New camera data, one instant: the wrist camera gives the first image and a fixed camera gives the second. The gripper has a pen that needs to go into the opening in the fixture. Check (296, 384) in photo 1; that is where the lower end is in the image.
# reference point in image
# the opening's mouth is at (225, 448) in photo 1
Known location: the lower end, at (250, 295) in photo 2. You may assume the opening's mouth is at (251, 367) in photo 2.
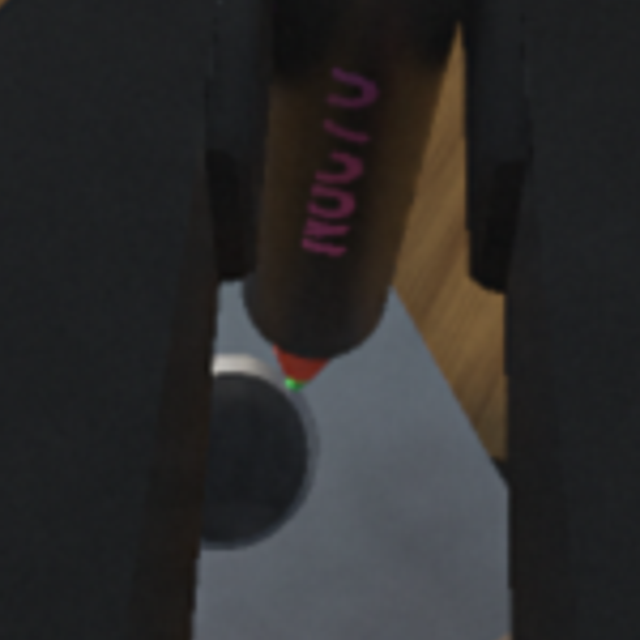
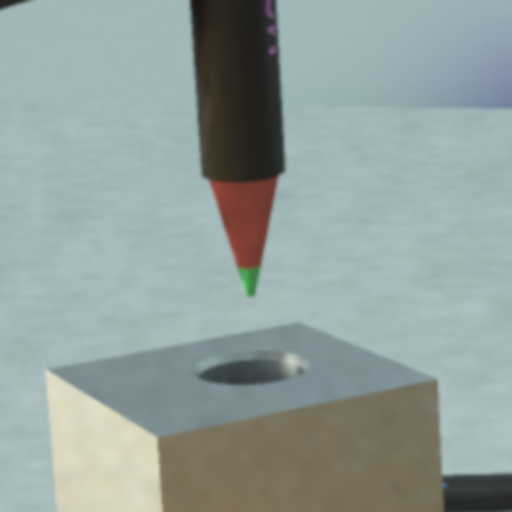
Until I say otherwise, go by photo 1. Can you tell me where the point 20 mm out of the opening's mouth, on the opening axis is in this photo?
(210, 325)

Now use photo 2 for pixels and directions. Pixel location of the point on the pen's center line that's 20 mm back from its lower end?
(240, 121)

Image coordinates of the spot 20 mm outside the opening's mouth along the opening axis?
(240, 197)

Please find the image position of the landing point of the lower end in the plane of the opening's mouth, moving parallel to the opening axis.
(256, 380)

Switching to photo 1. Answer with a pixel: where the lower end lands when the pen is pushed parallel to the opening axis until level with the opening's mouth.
(298, 441)

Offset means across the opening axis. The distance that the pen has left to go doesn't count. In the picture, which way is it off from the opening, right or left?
right

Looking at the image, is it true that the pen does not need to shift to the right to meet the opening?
Yes

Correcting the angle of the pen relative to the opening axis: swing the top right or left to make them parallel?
left

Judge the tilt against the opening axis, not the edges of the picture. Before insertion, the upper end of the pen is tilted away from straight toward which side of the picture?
Right
